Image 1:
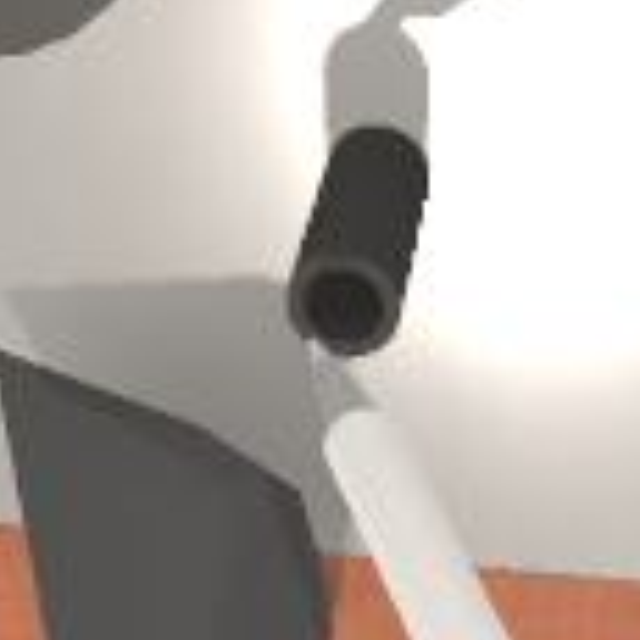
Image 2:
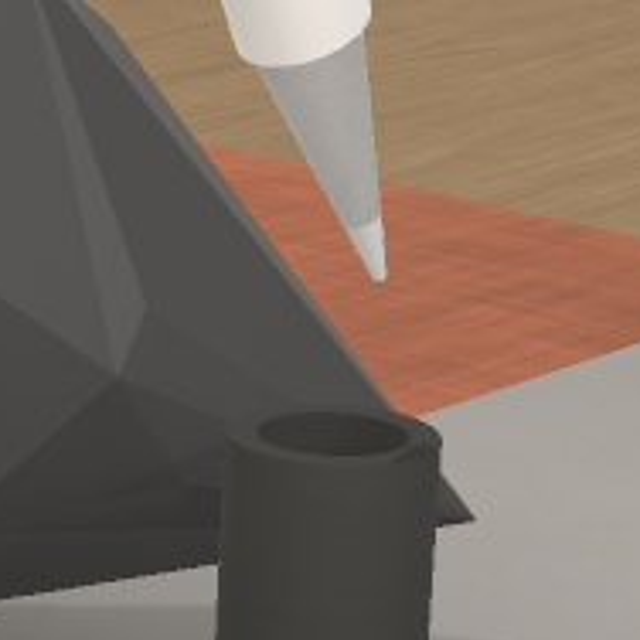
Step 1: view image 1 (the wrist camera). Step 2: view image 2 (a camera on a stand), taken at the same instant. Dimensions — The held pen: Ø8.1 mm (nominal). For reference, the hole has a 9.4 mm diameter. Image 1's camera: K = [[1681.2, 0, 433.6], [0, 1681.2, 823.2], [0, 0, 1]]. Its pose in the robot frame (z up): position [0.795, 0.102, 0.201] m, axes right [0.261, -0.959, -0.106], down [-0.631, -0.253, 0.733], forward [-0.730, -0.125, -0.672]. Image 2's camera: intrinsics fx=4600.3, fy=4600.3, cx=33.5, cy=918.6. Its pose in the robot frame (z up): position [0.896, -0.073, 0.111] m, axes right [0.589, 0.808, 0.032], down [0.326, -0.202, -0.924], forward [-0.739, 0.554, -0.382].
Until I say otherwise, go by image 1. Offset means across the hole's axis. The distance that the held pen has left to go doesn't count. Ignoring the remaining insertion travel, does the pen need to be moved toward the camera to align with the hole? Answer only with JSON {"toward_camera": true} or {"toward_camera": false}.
{"toward_camera": false}
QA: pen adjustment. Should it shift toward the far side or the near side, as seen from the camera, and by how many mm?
Far side, 0.8 mm
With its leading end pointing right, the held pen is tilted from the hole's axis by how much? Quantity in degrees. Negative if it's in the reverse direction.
-25
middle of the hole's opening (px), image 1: [343, 306]
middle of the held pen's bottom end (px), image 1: [312, 341]
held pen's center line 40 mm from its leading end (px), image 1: [432, 584]
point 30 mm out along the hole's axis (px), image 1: [300, 462]
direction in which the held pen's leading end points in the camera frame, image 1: [-0.33, -0.74, 0.58]
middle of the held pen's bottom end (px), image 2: [379, 277]
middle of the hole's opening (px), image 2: [333, 434]
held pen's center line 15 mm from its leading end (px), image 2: [315, 67]
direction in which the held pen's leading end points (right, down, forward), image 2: [0.30, 0.73, 0.61]
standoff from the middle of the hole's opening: 9.7 mm
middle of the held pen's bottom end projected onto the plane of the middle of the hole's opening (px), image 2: [370, 432]
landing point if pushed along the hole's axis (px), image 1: [325, 294]
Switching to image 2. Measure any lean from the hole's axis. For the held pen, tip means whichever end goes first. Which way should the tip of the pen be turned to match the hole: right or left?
Left
